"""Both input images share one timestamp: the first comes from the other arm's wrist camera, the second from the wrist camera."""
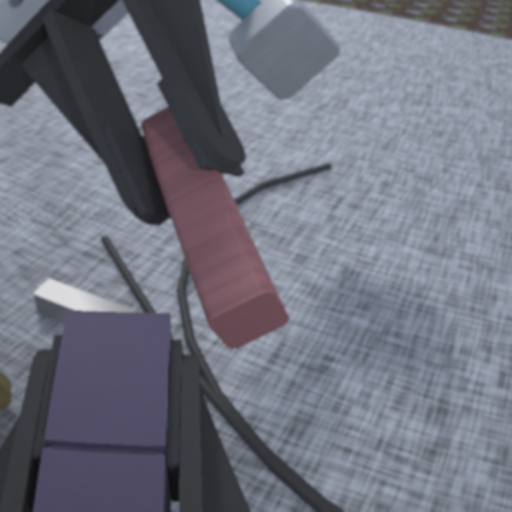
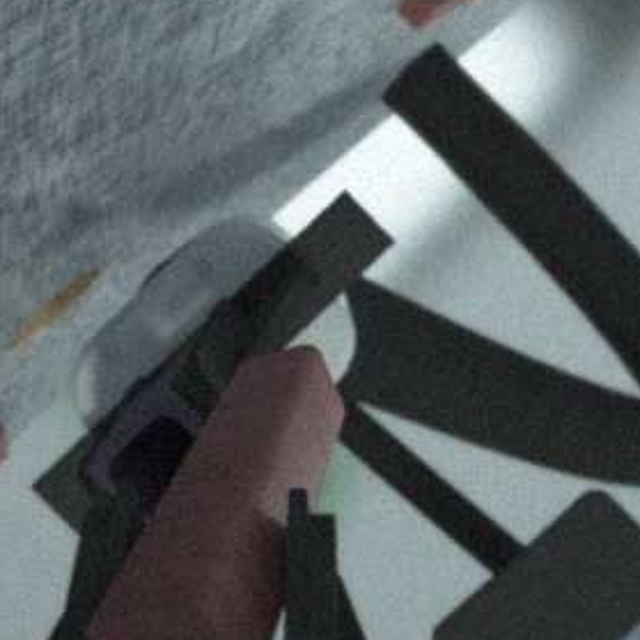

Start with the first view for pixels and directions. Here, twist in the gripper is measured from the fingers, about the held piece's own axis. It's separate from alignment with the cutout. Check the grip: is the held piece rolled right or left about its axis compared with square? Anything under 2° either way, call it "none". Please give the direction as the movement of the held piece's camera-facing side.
Right
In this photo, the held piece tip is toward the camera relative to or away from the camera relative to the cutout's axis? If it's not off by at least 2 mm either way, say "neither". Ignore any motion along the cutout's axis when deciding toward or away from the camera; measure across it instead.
Toward
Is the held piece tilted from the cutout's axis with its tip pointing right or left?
Right
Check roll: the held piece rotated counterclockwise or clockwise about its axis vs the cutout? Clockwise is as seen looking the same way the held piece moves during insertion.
Clockwise
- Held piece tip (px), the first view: (250, 322)
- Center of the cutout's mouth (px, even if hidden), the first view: (123, 340)
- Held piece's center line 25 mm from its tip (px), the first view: (216, 241)
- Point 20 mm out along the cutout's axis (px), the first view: (130, 272)
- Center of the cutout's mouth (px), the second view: (167, 474)
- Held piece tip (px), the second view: (291, 391)
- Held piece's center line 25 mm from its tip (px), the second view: (259, 462)
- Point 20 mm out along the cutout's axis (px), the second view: (151, 513)
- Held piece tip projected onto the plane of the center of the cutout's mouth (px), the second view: (291, 388)
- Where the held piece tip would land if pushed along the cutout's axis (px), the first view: (250, 331)
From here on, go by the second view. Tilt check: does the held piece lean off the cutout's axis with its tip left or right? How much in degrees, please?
7° right
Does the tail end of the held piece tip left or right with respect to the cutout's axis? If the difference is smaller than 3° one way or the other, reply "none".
Left
